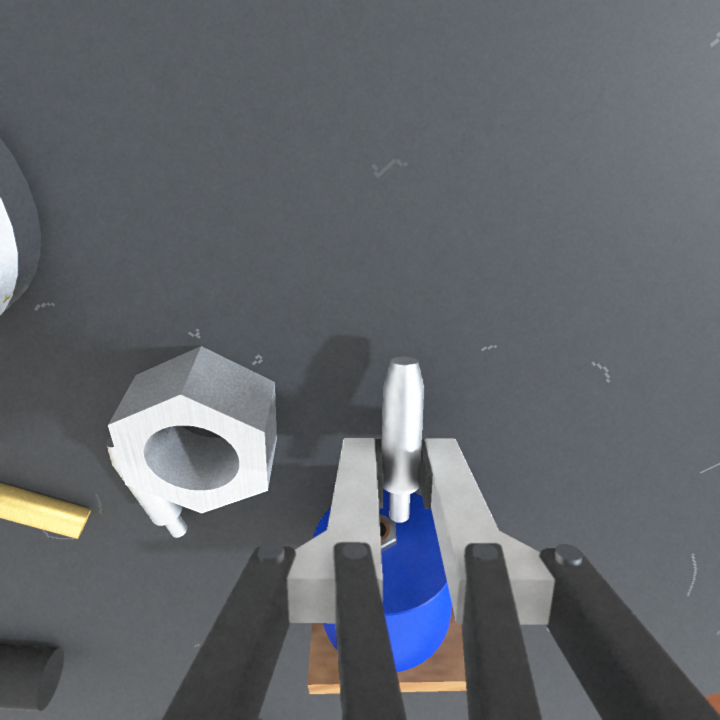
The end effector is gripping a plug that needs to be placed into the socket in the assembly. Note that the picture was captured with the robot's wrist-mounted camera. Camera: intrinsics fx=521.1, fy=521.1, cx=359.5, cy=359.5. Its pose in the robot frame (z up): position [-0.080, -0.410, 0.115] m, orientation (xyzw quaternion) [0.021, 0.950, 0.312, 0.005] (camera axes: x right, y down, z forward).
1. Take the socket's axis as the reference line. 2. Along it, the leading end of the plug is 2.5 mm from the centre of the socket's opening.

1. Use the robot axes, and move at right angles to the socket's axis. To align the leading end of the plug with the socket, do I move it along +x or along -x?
+x
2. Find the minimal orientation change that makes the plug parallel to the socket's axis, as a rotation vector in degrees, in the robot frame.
[-18, 0, 3]
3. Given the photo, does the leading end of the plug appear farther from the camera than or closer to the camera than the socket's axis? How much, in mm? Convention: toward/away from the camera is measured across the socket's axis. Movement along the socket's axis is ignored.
1.8 mm farther
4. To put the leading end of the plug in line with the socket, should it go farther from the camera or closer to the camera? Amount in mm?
1.8 mm closer
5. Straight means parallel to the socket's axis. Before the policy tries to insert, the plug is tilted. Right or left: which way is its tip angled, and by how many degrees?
Left, 2 degrees
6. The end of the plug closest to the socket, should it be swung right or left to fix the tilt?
It should be swung right.
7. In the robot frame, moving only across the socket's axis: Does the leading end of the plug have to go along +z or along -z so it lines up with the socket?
+z
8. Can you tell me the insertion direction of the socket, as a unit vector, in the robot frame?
[0.00, 1.00, 0.00]
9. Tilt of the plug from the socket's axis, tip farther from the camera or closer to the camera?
Closer
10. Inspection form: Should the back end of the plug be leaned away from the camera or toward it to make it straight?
The back end should be leaned 18° toward the camera.
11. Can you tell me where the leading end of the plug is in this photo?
(399, 518)
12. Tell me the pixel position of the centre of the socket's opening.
(375, 529)
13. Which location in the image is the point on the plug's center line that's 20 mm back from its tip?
(401, 453)
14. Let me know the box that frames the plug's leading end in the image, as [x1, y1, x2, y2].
[392, 514, 406, 522]
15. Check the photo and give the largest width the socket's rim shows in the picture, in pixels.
21
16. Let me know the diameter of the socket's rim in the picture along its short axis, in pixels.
18
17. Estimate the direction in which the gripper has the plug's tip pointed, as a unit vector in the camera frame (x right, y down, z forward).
[-0.01, 0.95, 0.32]
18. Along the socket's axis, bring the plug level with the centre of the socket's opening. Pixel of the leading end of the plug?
(399, 523)
